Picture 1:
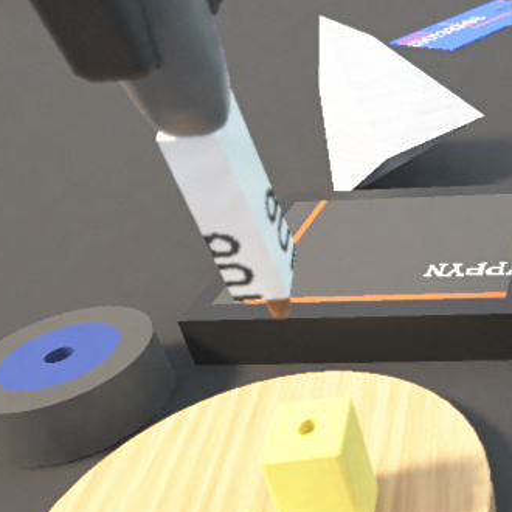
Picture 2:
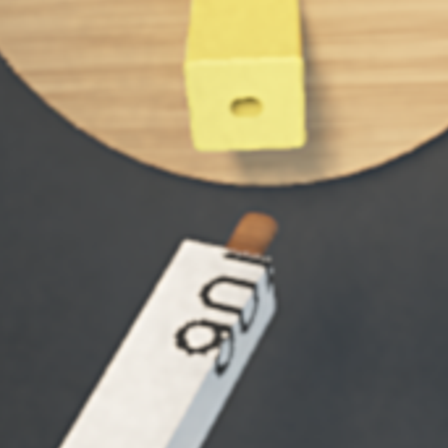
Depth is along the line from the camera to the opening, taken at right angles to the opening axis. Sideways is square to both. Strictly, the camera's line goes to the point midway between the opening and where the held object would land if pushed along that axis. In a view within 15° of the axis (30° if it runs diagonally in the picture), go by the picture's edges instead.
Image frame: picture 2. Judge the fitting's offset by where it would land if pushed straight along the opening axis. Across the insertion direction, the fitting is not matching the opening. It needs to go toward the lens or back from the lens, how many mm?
Toward the lens, 1 mm.
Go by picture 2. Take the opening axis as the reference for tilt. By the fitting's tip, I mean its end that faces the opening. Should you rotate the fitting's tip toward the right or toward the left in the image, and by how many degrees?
Toward the left, 21.0°
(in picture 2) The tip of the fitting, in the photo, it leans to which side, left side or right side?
right
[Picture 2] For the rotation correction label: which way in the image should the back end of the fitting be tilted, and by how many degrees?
Right, 21.0°
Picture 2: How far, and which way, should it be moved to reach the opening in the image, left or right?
2 mm left
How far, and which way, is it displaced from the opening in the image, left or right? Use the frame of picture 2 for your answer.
2 mm right
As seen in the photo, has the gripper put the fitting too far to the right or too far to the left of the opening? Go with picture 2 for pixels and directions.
It has put it too far to the right.
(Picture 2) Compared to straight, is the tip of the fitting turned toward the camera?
Yes
